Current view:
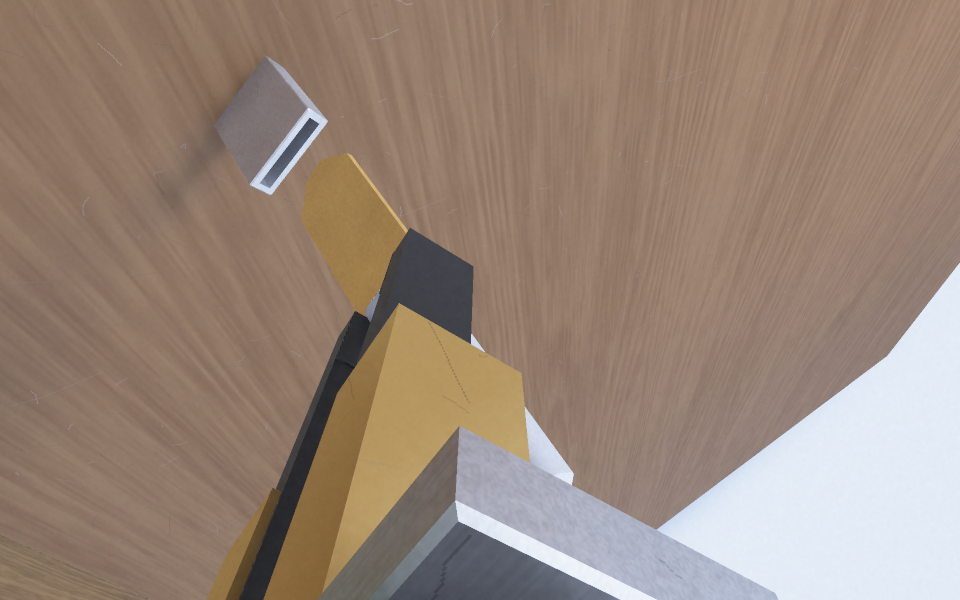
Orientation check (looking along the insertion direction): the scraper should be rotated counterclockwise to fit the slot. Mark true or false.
False

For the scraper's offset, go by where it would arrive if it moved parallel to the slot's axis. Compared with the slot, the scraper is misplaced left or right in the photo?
Right

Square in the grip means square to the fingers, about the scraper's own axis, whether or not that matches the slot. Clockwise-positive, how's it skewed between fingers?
+5°

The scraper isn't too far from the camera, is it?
No, it isn't.

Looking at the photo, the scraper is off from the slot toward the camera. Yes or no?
Yes

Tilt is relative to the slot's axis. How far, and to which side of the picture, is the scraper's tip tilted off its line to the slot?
2° to the right

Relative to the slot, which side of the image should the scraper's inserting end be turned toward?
Left
